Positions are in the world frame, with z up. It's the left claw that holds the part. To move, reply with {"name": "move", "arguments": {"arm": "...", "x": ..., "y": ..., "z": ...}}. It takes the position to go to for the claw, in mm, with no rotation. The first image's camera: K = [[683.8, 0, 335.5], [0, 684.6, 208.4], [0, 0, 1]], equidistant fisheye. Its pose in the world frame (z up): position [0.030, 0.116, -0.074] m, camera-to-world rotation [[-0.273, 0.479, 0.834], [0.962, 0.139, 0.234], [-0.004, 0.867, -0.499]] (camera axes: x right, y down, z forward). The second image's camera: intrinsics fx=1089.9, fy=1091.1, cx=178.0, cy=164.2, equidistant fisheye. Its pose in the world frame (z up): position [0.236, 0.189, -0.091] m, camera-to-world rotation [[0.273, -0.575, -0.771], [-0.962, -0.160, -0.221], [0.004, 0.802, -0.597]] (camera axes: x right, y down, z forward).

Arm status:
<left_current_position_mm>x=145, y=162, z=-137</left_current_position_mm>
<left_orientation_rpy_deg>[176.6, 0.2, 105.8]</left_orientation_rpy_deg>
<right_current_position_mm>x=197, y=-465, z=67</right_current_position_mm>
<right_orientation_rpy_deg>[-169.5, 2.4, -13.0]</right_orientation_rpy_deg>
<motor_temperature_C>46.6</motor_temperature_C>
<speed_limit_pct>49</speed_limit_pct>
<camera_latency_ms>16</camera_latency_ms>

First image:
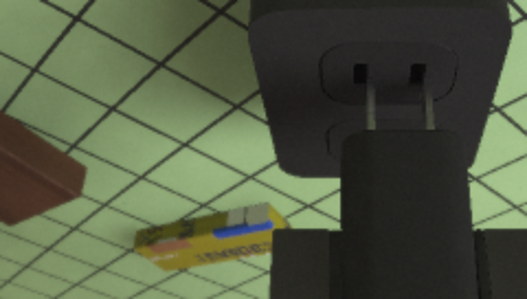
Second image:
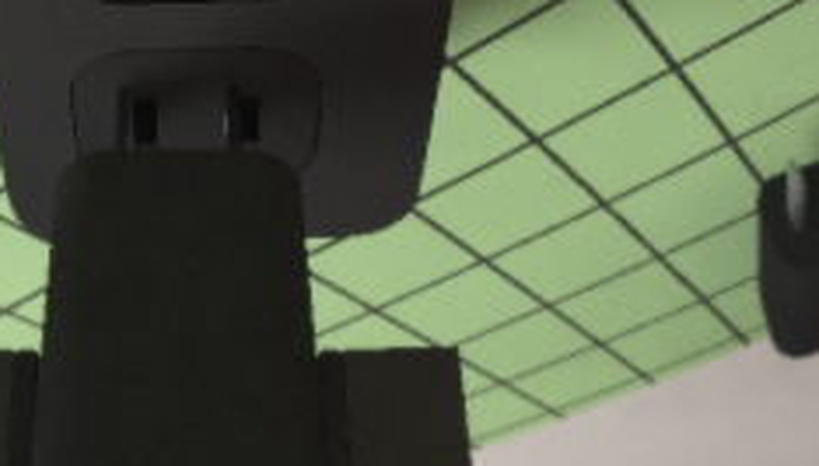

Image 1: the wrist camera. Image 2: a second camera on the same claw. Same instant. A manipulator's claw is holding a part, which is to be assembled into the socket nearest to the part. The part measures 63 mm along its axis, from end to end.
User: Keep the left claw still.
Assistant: {"name": "move", "arguments": {"arm": "left", "x": 145, "y": 162, "z": -137}}
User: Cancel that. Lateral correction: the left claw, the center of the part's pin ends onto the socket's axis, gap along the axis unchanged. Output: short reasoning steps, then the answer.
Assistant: Now at x=145, y=162, z=-137
Move by x=-3, y=-3, z=0
x: 145 - 3 = 142
y: 162 - 3 = 159
z: -137 + 0 = -137
Final answer: {"name": "move", "arguments": {"arm": "left", "x": 142, "y": 159, "z": -137}}
